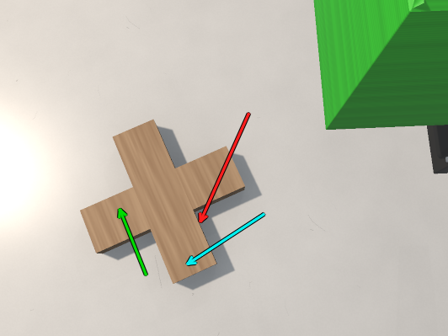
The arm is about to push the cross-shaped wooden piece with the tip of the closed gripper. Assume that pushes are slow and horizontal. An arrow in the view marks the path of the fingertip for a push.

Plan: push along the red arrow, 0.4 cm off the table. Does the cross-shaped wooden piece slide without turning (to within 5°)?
No

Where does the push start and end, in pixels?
From (248, 113) to (200, 221)
